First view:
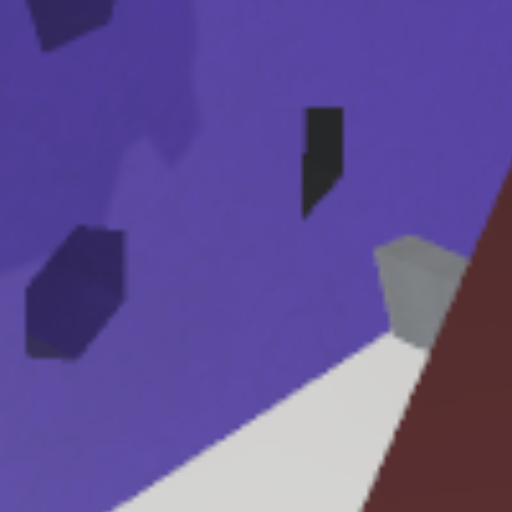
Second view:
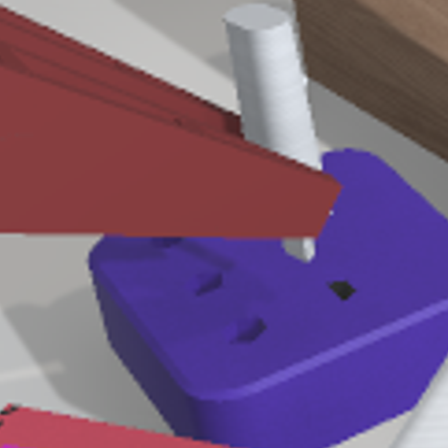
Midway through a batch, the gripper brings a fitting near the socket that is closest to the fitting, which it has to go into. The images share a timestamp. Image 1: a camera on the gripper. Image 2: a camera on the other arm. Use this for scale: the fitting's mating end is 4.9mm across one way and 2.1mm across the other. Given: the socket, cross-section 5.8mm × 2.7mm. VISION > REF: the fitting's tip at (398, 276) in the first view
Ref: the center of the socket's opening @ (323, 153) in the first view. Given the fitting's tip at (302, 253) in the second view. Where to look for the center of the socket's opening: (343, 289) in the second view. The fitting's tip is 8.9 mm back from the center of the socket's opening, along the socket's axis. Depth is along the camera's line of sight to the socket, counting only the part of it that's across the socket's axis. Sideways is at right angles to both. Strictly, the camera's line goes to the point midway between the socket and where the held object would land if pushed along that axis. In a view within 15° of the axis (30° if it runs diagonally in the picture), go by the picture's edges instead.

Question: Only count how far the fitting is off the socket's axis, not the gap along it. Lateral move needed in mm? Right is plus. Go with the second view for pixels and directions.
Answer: 4.7 mm
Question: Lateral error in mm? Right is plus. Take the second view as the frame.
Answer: -4.7 mm
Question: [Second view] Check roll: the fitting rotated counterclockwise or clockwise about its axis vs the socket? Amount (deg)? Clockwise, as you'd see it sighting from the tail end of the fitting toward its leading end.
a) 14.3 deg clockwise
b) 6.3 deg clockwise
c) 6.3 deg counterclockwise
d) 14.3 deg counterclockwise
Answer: d
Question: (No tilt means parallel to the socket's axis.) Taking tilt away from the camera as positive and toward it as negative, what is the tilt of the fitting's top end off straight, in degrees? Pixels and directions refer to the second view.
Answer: +2.7°
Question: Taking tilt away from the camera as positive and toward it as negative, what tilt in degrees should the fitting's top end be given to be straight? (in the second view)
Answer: -2.7°
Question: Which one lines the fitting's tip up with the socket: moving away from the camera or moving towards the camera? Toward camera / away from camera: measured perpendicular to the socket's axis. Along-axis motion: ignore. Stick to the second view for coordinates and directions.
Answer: Away
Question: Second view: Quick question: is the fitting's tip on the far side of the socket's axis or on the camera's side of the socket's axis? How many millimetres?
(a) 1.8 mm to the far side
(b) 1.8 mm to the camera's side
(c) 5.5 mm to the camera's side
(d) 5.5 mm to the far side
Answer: b
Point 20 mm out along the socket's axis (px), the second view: (323, 177)
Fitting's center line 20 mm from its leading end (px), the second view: (279, 133)
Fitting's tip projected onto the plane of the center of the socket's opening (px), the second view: (311, 303)
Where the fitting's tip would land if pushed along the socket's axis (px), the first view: (245, 200)
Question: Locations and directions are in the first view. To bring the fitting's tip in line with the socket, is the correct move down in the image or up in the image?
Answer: Up
